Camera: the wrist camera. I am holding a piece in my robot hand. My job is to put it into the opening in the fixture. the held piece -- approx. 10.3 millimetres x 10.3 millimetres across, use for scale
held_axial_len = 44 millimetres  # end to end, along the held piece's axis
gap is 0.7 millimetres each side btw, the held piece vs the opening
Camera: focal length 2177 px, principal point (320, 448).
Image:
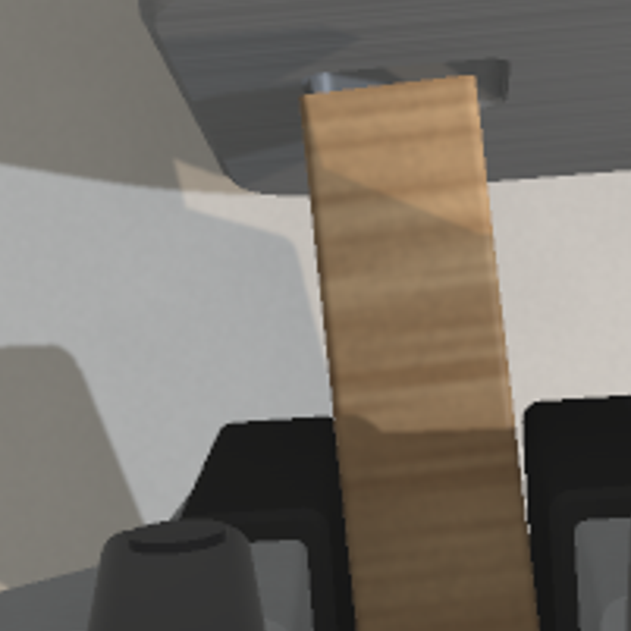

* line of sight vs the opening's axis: 76 degrees
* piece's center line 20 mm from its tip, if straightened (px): (413, 435)
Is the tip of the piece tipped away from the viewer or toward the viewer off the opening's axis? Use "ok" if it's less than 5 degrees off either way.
ok
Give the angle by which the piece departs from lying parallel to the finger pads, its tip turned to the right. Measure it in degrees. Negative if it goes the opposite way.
-2
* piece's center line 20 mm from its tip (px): (425, 434)
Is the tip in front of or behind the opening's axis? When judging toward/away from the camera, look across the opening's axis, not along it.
in front
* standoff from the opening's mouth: 0.0013 m
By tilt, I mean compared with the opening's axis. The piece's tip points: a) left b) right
a
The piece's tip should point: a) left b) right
b
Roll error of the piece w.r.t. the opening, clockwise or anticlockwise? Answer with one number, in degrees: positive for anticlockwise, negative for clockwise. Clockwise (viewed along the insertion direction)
0
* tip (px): (388, 105)
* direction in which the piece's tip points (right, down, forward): [-0.11, -0.99, 0.08]
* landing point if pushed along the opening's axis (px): (387, 84)
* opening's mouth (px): (407, 91)
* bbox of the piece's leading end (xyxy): [297, 74, 475, 134]
